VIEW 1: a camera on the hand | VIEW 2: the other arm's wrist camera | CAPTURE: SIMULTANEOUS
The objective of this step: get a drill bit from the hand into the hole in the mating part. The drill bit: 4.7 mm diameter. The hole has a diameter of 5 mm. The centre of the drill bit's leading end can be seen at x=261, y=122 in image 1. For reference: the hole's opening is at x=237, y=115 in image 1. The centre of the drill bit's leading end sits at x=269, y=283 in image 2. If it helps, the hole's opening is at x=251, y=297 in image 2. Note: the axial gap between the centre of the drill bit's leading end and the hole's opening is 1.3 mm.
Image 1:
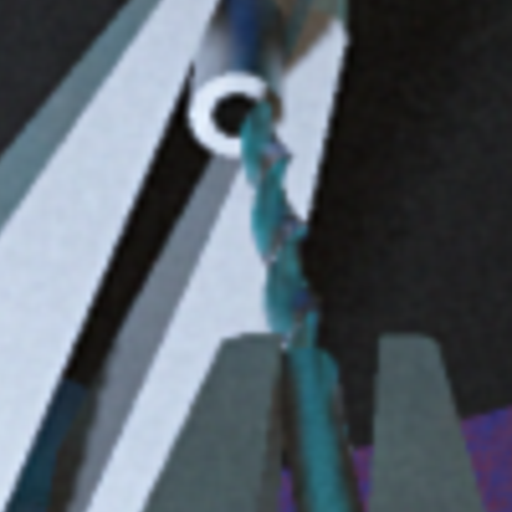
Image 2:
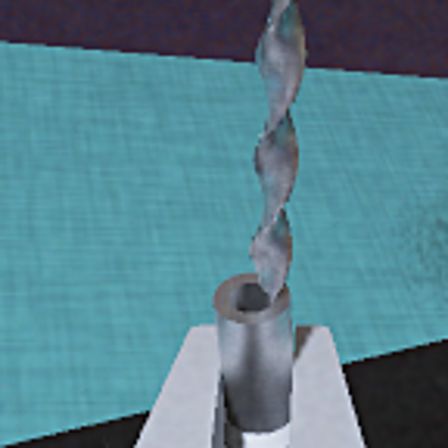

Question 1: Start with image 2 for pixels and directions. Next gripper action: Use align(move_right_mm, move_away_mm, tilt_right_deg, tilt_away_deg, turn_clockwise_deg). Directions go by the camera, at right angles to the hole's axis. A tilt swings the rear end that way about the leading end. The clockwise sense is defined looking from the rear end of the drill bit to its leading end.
align(-2.0, -0.7, -5, -2, 0)
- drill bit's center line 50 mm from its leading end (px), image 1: x=321, y=464
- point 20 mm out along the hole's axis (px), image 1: x=233, y=233
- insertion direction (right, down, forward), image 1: [-0.07, -0.59, 0.80]
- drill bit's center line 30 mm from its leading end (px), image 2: x=281, y=40
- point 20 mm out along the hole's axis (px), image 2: x=240, y=150
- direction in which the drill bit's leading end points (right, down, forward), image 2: [-0.08, 0.73, 0.68]
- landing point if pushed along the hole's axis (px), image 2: x=269, y=292
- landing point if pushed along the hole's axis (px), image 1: x=261, y=115
